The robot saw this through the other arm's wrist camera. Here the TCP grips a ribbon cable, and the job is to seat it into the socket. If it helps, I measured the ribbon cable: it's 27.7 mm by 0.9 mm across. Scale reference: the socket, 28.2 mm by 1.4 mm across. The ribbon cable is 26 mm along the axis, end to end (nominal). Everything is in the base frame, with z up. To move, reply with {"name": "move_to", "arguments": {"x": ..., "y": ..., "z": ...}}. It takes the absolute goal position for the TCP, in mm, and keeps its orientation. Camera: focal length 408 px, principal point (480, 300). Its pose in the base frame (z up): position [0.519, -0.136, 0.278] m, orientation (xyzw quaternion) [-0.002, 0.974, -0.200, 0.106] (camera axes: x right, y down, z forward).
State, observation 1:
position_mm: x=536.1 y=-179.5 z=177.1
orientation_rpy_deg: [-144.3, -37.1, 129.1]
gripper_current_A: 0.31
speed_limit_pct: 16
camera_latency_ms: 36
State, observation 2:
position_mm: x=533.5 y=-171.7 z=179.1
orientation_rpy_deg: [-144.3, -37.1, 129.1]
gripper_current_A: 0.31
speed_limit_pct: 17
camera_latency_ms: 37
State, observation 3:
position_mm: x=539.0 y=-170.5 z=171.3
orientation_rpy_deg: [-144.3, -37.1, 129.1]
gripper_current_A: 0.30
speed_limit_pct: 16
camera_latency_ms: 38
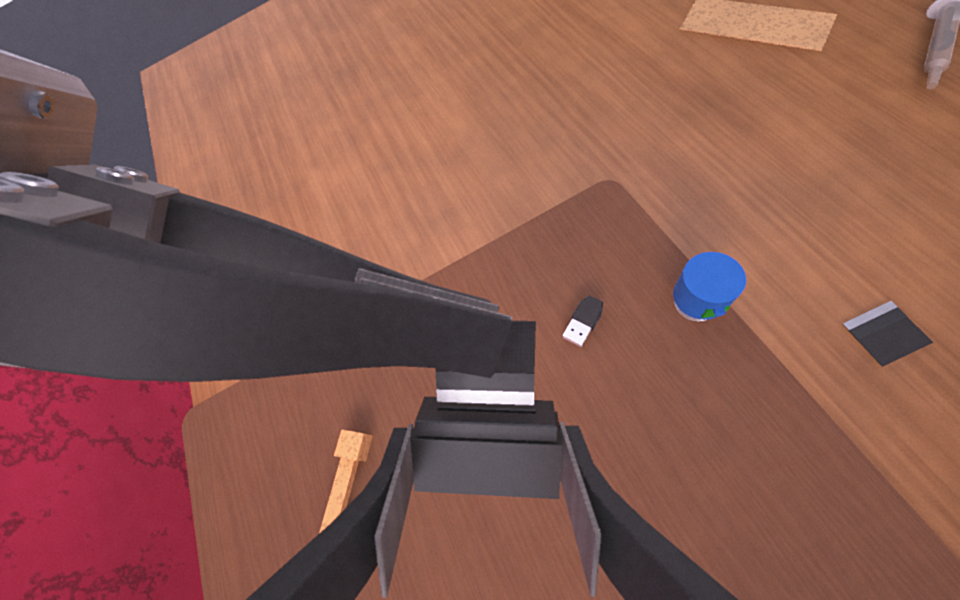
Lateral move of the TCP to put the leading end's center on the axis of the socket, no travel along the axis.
{"name": "move_to", "arguments": {"x": 538.7, "y": -170.5, "z": 171.3}}
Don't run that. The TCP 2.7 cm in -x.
{"name": "move_to", "arguments": {"x": 512.0, "y": -170.5, "z": 171.3}}
